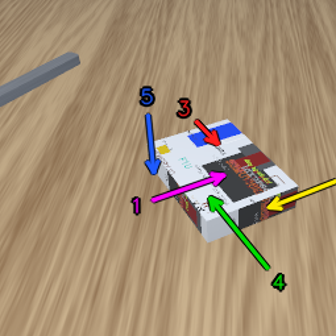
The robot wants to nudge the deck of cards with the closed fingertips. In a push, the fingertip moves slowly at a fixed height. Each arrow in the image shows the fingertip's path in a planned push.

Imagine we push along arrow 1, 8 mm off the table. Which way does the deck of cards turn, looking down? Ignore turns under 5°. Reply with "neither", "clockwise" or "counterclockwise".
neither
